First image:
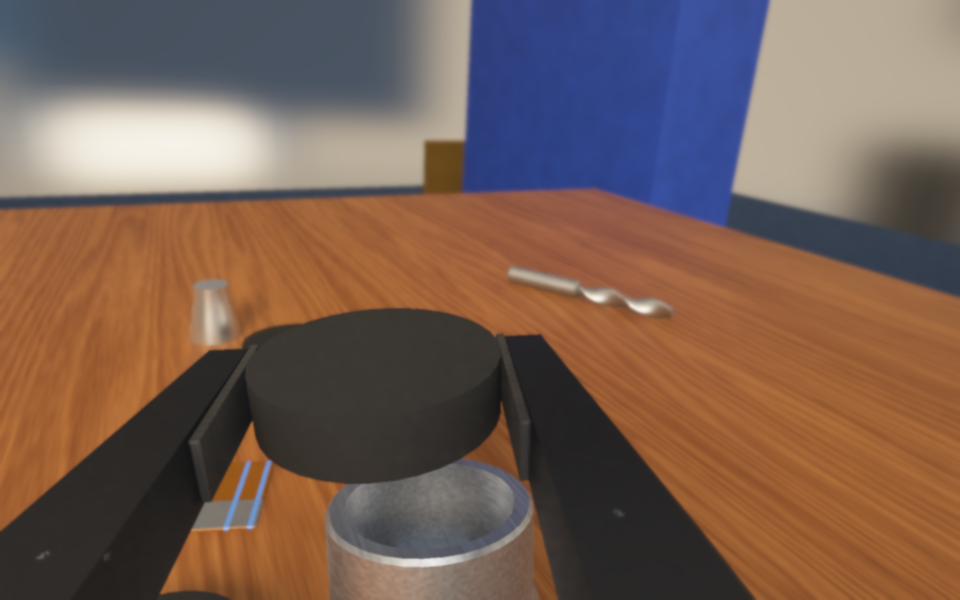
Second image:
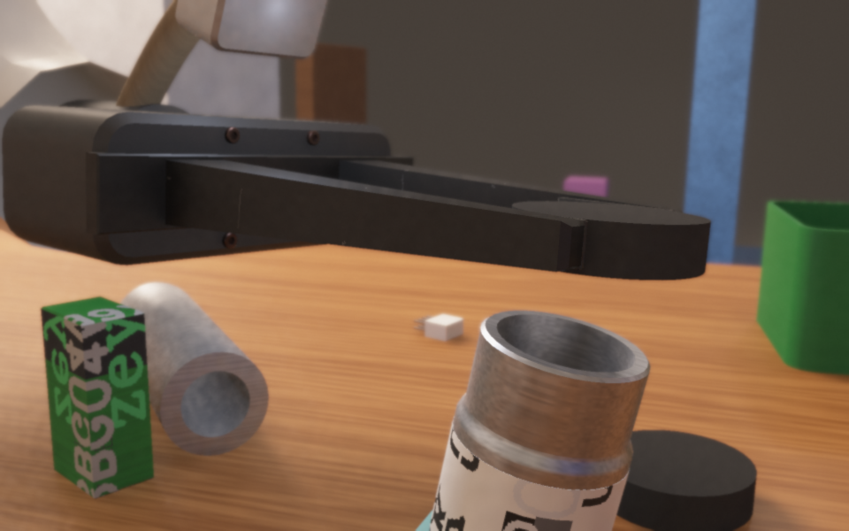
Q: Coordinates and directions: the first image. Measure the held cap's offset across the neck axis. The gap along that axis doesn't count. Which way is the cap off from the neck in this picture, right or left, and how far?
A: Left, 9 mm
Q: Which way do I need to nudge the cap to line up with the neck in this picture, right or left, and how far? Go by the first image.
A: Right, 9 mm
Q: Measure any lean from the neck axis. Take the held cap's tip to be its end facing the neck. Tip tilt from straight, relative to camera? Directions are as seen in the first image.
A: 10° away from the camera.
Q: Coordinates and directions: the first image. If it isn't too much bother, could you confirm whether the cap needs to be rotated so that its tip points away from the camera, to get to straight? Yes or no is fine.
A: No
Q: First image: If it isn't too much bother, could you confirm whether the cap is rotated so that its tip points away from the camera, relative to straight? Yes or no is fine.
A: Yes
